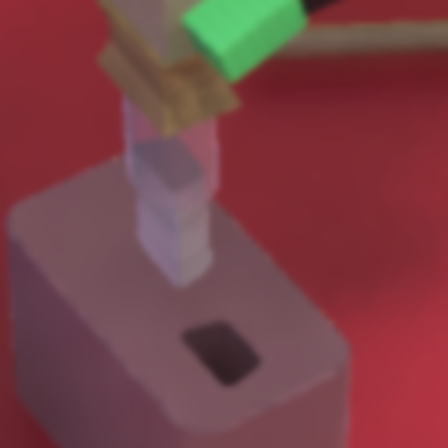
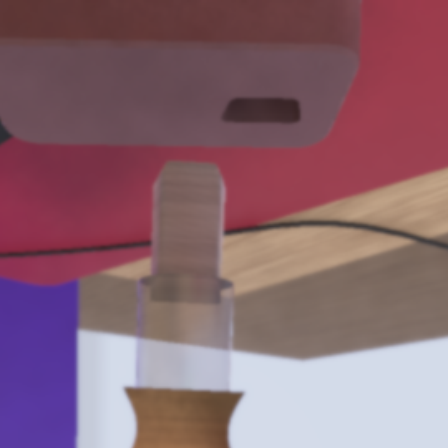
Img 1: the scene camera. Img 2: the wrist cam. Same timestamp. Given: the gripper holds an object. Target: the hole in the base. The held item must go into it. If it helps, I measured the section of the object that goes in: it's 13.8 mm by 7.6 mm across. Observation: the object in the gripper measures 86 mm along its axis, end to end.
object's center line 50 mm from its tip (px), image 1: [165, 46]
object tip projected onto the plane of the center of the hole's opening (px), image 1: [177, 305]
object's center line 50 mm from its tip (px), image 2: [180, 433]
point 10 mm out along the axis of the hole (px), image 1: [223, 310]
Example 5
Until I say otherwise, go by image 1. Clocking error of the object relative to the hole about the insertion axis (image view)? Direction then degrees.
CW 3 deg
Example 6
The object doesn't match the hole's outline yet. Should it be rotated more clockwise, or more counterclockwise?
It should be rotated more counterclockwise.
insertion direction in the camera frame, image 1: [0.01, 0.76, 0.65]
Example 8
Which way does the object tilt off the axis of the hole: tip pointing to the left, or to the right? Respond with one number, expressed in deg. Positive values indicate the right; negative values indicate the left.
2
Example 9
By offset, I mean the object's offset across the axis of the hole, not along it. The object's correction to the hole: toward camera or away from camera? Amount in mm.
Toward camera, 10.7 mm.
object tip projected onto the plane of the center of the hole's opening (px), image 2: [191, 111]
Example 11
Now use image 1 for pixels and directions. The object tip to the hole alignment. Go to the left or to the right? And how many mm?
right, 7.8 mm
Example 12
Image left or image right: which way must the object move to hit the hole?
Image right
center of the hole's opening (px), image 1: [223, 351]
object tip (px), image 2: [190, 168]
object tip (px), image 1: [177, 262]
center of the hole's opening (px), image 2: [262, 110]
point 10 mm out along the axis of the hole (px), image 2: [261, 165]
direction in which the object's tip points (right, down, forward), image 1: [0.04, 0.77, 0.64]
